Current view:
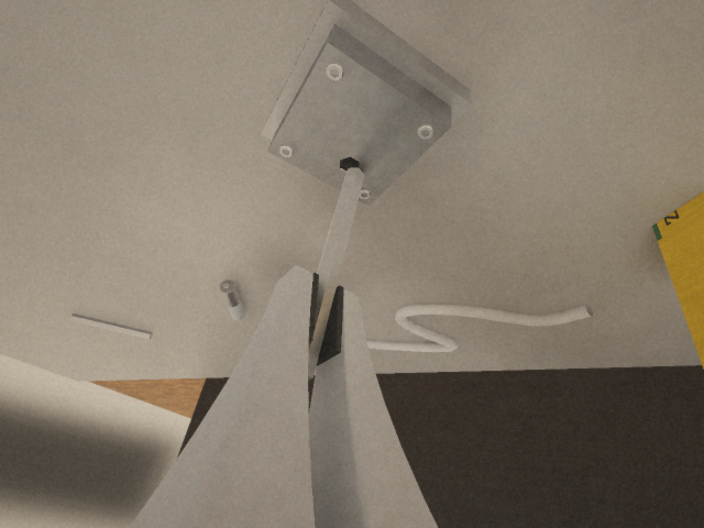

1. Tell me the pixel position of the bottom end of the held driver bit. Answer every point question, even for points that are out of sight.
[355, 173]

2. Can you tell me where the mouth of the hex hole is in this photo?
[349, 165]

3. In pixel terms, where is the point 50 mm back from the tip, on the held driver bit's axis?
[322, 294]

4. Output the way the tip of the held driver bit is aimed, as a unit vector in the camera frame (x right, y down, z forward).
[0.20, -0.83, 0.53]

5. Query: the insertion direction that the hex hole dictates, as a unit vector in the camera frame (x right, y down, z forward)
[0.15, -0.82, 0.55]

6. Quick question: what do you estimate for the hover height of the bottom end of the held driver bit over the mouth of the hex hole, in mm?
1.8 mm

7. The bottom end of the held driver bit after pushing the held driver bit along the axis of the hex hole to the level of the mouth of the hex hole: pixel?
[355, 170]

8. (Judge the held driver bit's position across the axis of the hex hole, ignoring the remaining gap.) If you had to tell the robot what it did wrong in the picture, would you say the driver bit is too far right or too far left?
I'd say it's too far right.

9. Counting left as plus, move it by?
2.5 mm

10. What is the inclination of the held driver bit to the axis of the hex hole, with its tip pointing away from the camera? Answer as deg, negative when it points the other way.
-2

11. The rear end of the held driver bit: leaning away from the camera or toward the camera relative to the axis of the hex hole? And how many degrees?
Away, 2°

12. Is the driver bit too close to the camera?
No.

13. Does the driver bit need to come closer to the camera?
Yes.

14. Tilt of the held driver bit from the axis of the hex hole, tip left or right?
Right

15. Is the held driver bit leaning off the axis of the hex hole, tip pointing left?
No

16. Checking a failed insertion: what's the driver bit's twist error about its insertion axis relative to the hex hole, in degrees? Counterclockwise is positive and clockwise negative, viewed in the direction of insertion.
-18°

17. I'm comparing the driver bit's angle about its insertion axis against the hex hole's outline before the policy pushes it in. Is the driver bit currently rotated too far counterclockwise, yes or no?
No.
